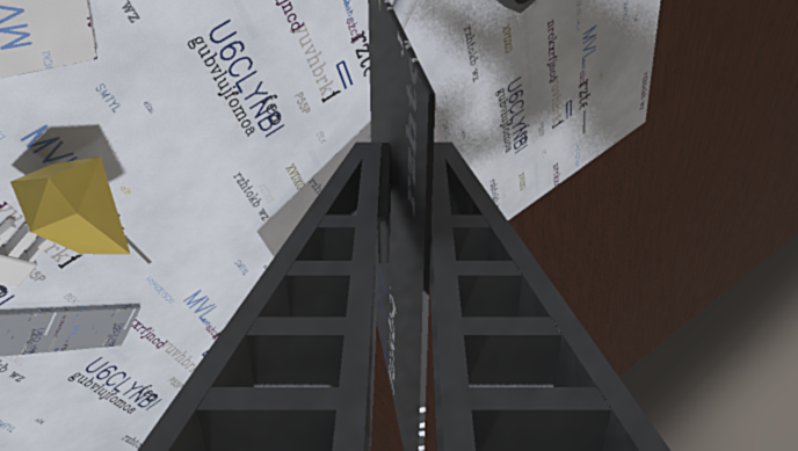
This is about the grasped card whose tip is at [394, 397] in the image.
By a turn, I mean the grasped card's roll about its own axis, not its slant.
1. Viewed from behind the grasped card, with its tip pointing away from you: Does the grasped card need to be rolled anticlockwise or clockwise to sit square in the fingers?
clockwise
